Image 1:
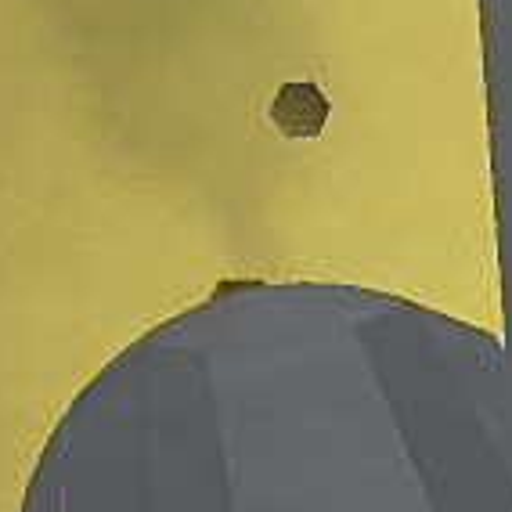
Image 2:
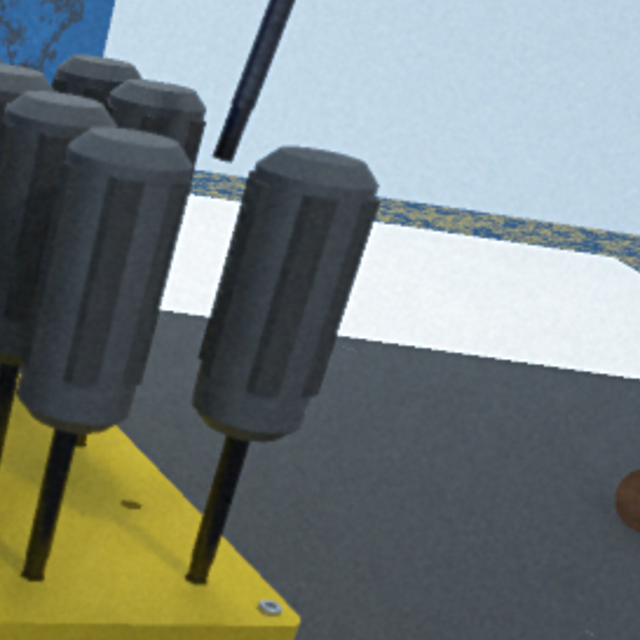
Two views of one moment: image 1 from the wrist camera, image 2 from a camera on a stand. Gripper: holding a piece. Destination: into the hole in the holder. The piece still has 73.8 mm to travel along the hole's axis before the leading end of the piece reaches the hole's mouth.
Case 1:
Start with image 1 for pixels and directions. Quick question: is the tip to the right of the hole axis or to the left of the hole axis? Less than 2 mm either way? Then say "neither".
neither
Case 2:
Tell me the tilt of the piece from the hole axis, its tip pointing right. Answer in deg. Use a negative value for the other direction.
-6.8
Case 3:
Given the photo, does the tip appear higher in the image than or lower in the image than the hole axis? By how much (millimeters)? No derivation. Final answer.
0 mm
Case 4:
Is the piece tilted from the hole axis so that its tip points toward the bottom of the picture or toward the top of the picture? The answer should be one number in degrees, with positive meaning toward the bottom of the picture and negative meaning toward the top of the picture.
0.3
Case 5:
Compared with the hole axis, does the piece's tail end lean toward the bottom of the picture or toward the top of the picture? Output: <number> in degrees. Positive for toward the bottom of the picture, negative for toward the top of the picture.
-0.3
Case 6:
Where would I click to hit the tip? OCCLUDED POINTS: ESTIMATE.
[240, 316]
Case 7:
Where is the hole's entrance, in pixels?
[299, 110]
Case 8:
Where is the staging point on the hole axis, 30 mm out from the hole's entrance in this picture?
[281, 172]
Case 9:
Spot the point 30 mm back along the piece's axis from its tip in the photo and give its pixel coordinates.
[281, 482]
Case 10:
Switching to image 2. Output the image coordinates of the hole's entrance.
[130, 504]
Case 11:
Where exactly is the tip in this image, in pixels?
[222, 160]
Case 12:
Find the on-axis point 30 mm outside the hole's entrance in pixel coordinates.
[165, 375]
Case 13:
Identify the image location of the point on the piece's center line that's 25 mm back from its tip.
[273, 23]
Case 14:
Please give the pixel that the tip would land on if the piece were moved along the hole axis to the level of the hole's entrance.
[131, 505]
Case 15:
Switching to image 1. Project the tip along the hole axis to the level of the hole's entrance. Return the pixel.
[300, 110]
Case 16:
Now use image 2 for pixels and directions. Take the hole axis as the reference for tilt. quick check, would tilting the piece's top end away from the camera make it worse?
yes
